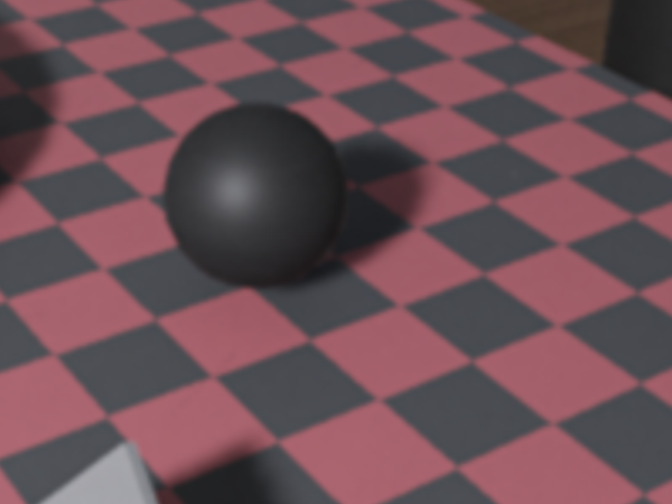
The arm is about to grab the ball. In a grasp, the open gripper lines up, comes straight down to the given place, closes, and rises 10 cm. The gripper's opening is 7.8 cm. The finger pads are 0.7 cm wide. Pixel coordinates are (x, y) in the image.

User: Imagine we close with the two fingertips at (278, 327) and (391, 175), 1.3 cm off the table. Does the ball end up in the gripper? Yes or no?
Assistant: No
